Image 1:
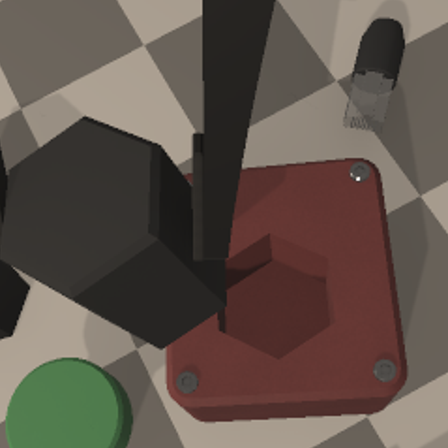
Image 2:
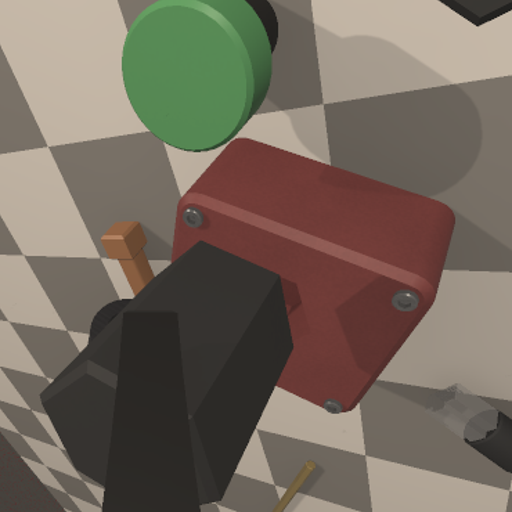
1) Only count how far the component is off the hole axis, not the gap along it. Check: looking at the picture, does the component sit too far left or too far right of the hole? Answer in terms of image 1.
Too far left
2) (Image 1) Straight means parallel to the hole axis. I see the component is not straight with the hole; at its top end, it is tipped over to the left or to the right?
It is tipped to the left.
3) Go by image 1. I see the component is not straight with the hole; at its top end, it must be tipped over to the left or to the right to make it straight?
It must be tipped to the right.
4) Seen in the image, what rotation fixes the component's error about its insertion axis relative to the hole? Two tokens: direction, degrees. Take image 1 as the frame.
anticlockwise 2.0
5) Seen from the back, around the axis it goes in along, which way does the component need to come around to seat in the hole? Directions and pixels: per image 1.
Counterclockwise
